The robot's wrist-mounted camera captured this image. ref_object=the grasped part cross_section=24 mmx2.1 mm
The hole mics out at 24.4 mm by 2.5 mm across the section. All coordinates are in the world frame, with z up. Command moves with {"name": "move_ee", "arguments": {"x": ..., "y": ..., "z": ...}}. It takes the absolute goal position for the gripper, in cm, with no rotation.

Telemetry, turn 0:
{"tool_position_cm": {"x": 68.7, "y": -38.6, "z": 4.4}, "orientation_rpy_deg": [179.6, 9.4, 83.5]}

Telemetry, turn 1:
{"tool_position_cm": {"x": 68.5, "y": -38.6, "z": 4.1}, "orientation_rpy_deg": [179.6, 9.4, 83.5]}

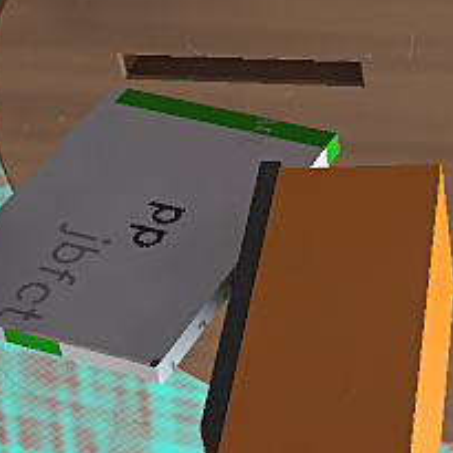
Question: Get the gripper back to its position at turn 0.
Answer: {"name": "move_ee", "arguments": {"x": 68.7, "y": -38.6, "z": 4.4}}
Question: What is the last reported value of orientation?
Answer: [179.6, 9.4, 83.5]
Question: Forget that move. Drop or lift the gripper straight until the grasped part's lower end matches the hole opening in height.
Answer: {"name": "move_ee", "arguments": {"x": 68.5, "y": -38.6, "z": 3.4}}
